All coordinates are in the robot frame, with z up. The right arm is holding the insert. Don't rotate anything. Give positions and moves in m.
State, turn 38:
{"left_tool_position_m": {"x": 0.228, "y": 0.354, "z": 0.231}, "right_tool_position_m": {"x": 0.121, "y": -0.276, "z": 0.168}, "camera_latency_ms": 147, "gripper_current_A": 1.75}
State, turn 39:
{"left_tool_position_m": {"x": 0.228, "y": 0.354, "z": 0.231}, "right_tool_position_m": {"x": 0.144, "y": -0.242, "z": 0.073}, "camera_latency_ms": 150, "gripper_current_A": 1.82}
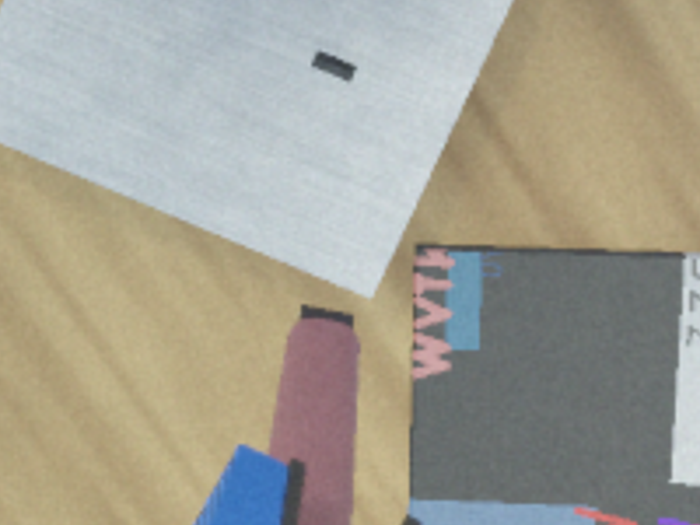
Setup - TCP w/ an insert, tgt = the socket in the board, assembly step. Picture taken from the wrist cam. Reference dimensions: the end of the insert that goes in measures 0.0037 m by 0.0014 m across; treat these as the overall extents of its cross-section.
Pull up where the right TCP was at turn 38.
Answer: {"x": 0.121, "y": -0.276, "z": 0.168}

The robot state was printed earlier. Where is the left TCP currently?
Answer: {"x": 0.228, "y": 0.354, "z": 0.231}
